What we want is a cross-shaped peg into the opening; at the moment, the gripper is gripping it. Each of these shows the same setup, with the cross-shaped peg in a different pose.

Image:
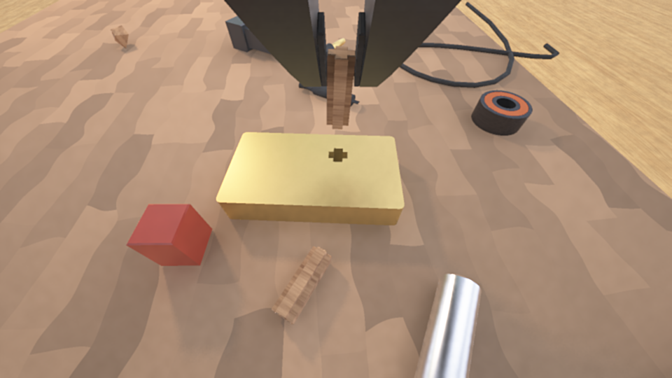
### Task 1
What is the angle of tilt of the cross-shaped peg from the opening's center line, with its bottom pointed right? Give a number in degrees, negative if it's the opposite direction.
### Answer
-3
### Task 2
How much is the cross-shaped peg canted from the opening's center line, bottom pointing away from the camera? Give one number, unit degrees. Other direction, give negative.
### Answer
0
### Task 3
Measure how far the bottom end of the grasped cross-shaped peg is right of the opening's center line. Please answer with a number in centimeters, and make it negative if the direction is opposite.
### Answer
0.0

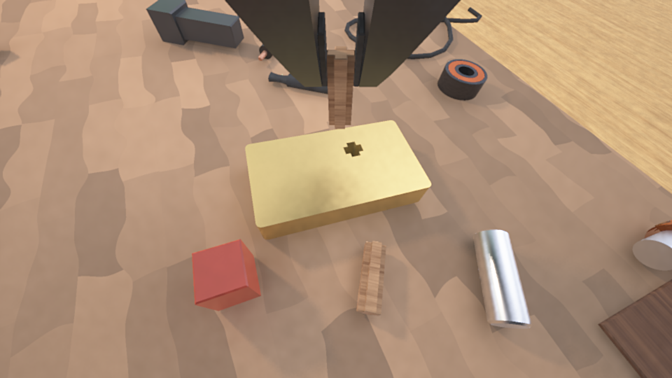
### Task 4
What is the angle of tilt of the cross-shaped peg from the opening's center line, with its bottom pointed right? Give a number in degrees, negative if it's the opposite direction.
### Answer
5
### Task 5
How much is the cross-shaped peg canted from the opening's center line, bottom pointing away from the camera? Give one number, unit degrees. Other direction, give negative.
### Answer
-4
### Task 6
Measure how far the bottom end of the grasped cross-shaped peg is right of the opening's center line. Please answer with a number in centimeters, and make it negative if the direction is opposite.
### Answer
-0.9

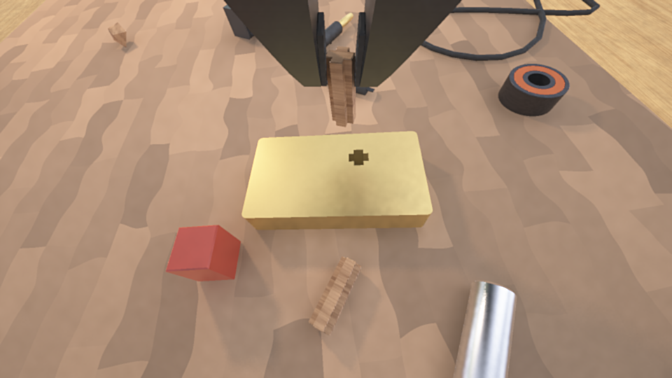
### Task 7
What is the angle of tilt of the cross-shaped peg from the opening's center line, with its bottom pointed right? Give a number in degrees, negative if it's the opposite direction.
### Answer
0
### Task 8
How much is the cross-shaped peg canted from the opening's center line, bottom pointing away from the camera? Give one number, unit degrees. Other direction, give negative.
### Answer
0
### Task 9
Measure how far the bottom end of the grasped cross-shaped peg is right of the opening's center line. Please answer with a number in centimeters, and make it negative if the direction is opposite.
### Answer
-0.6

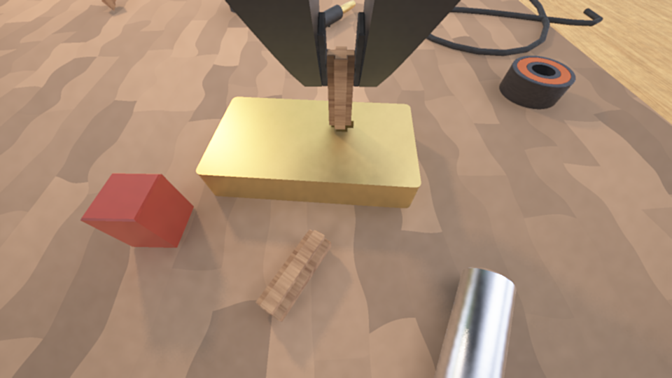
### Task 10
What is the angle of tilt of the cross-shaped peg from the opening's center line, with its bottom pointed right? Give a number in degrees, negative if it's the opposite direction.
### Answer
0
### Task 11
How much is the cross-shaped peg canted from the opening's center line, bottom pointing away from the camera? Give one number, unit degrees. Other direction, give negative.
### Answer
-2
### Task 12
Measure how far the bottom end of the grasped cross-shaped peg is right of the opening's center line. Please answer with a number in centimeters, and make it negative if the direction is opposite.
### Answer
-0.1

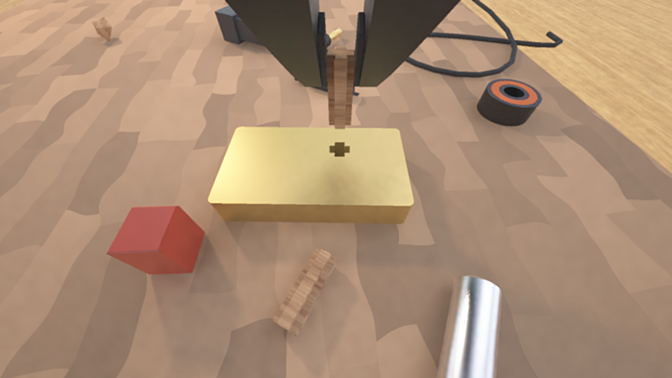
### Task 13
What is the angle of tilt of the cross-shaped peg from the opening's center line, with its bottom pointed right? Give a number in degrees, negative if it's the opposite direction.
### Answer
0
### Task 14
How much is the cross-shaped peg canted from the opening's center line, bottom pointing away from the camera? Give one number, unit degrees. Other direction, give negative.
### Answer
0
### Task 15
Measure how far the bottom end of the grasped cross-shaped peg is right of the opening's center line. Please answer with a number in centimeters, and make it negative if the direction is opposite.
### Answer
0.0

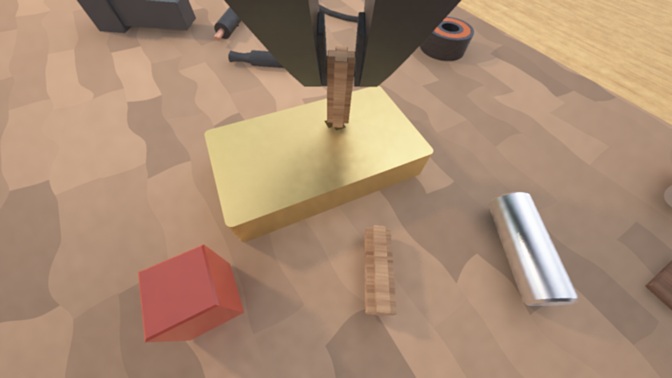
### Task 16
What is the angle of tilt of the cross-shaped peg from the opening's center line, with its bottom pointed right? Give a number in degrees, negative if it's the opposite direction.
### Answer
0
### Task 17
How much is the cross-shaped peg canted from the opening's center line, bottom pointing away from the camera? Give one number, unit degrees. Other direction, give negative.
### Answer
0
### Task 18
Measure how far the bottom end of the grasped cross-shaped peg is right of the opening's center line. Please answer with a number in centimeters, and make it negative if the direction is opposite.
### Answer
0.1

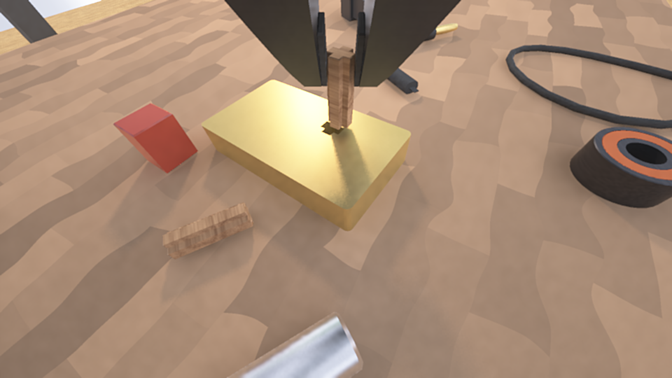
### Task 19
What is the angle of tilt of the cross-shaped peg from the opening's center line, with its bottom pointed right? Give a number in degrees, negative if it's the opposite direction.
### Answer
-3
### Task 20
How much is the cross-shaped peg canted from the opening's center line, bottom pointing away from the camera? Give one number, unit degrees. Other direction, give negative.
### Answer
2
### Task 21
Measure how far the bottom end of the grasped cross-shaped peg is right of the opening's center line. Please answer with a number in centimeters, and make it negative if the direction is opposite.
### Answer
0.4

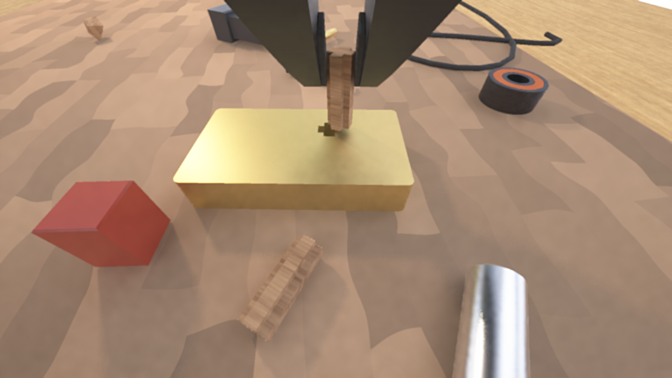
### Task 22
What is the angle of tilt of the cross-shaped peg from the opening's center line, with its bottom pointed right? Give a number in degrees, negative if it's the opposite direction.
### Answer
0
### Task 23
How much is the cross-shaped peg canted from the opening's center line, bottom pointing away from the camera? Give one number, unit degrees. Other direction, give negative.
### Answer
0
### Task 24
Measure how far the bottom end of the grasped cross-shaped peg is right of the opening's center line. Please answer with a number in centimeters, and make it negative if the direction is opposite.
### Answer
0.5
